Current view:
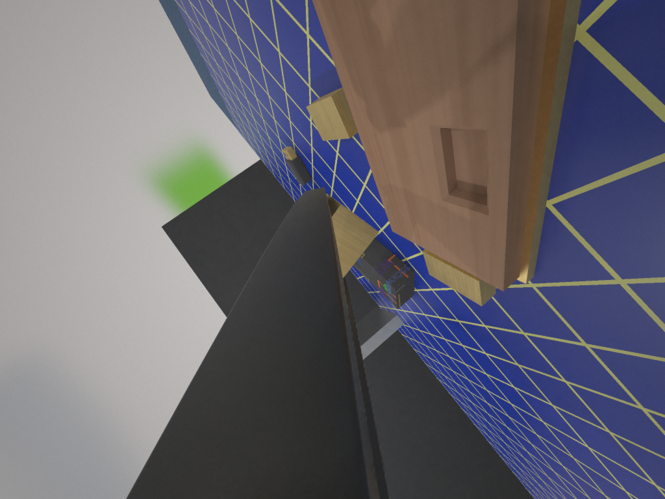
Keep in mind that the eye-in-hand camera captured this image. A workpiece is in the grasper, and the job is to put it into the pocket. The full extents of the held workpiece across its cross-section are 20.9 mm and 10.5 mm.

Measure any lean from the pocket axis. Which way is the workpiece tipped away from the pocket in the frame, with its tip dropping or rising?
rising
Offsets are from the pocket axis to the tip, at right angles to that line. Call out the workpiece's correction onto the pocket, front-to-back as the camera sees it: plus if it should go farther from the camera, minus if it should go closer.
-13.7 mm
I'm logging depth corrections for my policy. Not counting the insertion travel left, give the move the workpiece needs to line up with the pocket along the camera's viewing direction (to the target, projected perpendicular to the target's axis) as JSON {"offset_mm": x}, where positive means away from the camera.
{"offset_mm": -13.7}
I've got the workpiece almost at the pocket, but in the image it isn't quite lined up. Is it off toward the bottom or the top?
top
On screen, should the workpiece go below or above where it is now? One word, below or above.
below
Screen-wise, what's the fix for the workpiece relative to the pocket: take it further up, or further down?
Take it further down on the screen.
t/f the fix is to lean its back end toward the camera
true
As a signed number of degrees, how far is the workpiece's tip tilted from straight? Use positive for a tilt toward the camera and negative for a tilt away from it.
+20°
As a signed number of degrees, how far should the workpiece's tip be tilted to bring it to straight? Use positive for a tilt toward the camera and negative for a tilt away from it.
-20°
